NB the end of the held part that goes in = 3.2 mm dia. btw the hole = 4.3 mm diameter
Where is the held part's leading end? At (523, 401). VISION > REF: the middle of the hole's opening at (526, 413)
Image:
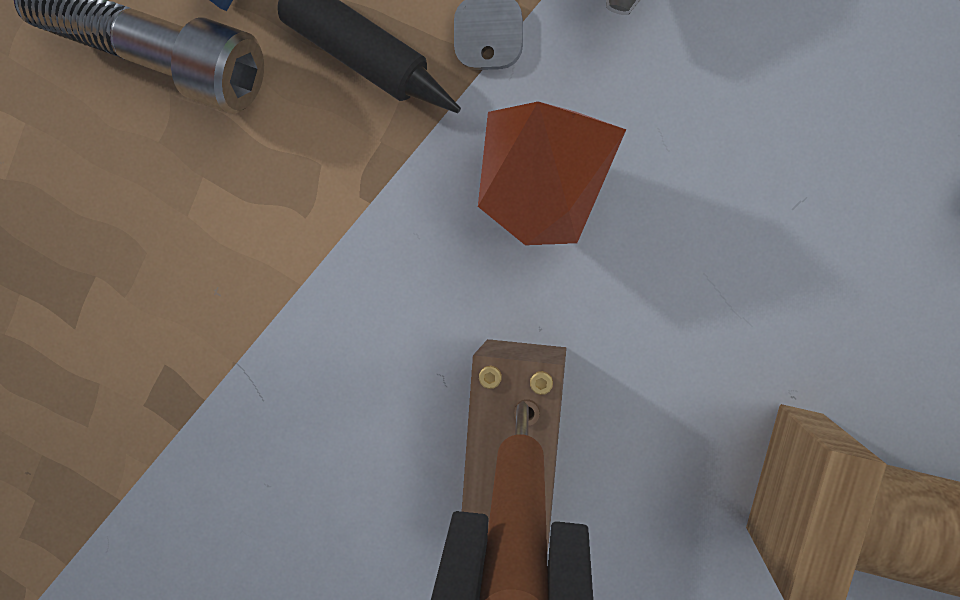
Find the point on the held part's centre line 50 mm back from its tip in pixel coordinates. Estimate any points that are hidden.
(518, 495)
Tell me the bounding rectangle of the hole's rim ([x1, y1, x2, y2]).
[519, 406, 534, 420]
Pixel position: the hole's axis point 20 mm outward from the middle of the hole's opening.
(519, 436)
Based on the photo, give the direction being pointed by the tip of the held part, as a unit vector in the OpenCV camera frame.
[0.08, -0.21, 0.97]
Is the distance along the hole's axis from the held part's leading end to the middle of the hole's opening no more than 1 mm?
No
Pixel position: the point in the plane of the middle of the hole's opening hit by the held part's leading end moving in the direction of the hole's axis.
(524, 397)
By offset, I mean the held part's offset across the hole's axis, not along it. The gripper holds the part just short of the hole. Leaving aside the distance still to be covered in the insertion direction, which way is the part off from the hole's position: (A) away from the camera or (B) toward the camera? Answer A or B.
B
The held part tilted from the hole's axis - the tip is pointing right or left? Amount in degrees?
Left, 6.4°
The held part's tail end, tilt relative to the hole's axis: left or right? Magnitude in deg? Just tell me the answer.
Right, 6.4°
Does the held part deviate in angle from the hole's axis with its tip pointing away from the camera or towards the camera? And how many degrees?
Towards, 3.8°
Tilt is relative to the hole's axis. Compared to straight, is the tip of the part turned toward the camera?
Yes
